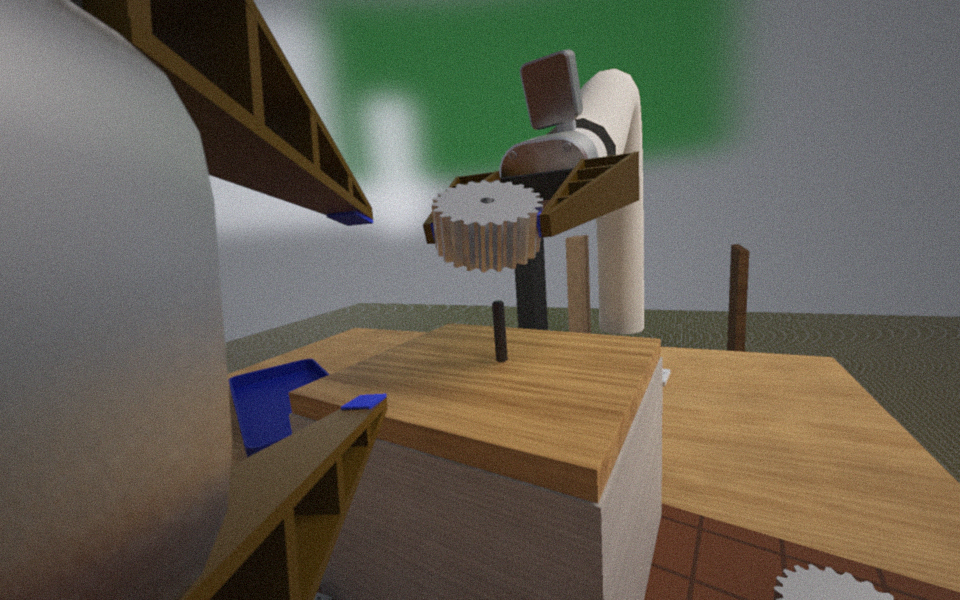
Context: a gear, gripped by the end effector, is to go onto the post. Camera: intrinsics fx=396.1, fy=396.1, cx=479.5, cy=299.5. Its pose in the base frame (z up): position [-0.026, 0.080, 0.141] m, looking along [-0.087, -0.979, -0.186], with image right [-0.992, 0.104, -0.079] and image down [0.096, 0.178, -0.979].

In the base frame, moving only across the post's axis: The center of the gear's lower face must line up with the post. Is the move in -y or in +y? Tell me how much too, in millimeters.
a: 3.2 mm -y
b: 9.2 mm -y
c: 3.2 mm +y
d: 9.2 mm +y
b
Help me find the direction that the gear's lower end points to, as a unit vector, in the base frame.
[0.00, -0.44, -0.90]
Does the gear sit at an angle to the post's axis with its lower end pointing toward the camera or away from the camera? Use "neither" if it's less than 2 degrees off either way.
away
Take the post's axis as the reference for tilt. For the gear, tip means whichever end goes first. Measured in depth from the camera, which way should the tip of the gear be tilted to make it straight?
Toward the camera
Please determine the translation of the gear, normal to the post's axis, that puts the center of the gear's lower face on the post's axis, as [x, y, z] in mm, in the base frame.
[-3.9, -9.2, 0.0]
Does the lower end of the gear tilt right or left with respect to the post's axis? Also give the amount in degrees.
3 degrees left
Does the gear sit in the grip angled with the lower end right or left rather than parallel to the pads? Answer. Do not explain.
left
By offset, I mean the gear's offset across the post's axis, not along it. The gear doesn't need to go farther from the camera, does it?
Yes, it does.
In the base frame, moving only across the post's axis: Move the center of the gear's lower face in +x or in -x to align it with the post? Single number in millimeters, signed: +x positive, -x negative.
-3.9
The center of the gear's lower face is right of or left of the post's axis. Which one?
left
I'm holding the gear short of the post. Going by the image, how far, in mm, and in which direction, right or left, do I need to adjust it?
2.7 mm, right
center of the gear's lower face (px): (487, 244)
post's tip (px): (497, 301)
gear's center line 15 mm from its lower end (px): (487, 213)
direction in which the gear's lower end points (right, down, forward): [0.03, 0.80, 0.60]
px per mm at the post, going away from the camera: 0.4
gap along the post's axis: 28.2 mm
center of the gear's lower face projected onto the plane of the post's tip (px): (492, 305)
